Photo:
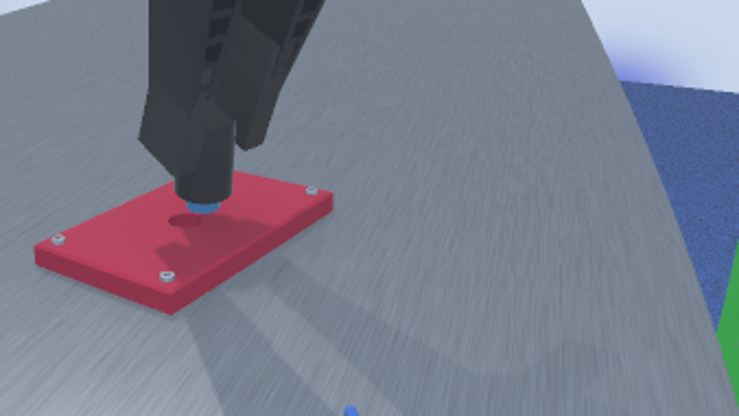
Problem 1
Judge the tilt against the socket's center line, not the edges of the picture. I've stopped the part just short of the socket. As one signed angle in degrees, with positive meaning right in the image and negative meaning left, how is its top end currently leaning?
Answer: 3°

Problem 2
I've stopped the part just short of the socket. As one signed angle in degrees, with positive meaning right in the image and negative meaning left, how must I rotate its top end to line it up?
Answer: -3°

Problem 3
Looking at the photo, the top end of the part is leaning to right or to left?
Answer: right

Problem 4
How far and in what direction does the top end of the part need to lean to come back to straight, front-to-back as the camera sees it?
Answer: 10° away from the camera

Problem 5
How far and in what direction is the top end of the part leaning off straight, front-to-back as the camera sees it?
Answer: 10° toward the camera

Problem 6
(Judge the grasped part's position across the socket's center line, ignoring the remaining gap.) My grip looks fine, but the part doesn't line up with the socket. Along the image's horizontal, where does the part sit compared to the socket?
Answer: To the right of it.

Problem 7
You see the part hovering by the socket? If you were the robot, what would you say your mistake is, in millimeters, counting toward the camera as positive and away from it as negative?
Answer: -2.8 mm
